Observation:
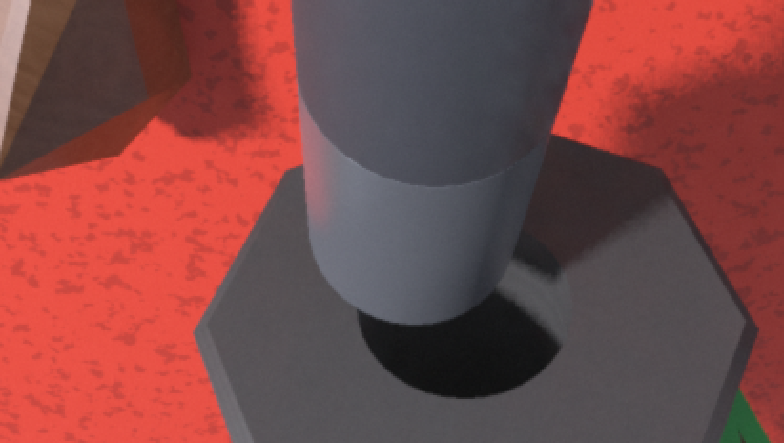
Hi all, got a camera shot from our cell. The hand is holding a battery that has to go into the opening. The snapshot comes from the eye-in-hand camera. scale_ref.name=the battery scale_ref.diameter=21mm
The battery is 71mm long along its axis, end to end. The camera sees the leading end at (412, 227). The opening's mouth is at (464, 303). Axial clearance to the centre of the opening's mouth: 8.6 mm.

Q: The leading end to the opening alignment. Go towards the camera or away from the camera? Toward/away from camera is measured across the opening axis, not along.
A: towards
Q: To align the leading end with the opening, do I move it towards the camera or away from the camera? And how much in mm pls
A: towards, 4 mm
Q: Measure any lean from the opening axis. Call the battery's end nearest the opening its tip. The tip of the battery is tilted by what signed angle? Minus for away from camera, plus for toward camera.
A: -12°
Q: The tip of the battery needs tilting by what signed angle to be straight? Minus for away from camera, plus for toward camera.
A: +12°
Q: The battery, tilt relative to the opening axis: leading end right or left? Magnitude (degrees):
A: left, 4 degrees
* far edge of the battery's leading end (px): (413, 132)
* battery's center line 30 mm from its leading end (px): (430, 71)
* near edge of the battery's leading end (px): (412, 325)
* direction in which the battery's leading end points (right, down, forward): [-0.09, 0.21, 0.97]
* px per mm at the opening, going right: 9.4
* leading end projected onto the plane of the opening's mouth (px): (415, 275)
